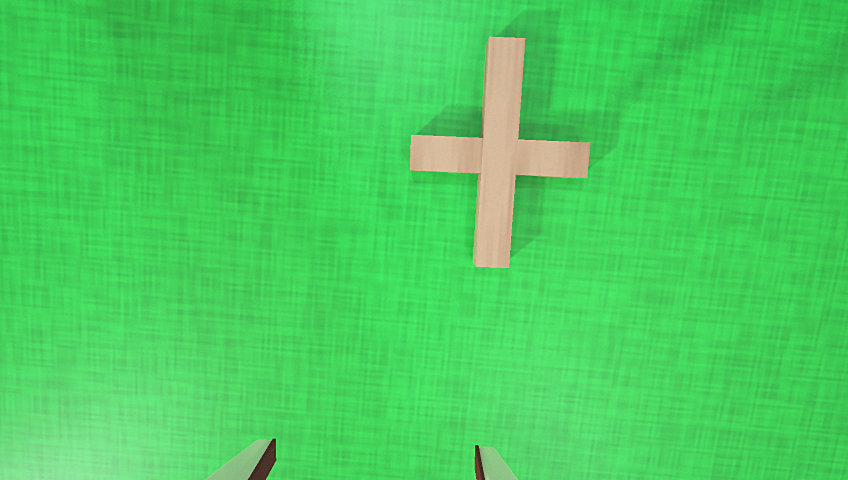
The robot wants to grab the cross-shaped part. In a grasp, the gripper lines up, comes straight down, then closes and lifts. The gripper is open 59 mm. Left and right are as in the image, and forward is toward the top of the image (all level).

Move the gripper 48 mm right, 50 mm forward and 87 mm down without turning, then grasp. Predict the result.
It's held firmly, and lifts cleanly.

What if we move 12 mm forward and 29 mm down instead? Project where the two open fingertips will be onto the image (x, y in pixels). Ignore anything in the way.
[303, 370] and [466, 375]

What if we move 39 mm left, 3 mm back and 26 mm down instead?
[194, 411] and [358, 416]

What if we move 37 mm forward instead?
[270, 329] and [476, 335]

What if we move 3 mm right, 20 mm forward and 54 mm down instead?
[325, 324] and [468, 328]
